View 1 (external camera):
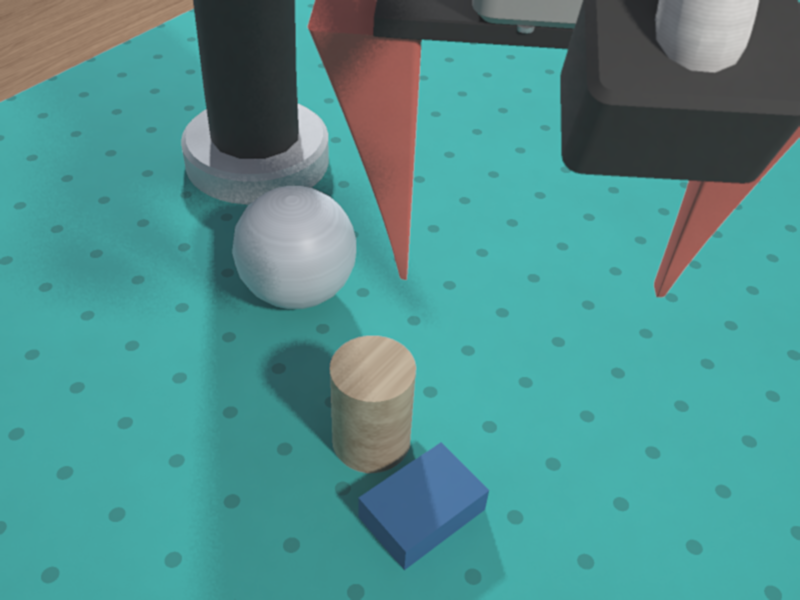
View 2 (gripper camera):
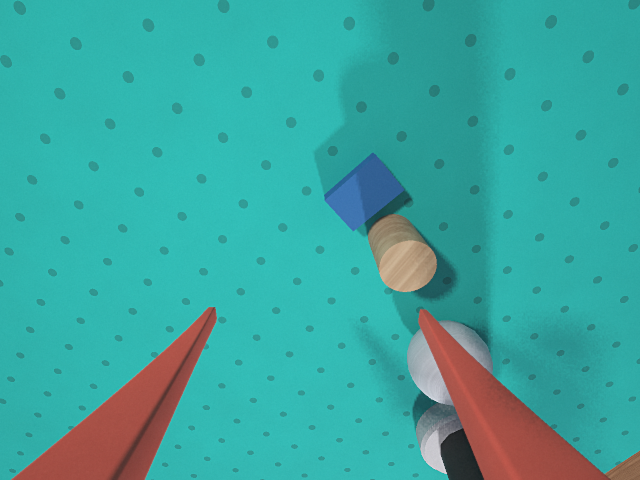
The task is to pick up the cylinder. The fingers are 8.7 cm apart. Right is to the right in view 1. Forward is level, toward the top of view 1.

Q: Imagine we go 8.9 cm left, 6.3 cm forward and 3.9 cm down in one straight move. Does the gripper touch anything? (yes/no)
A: no
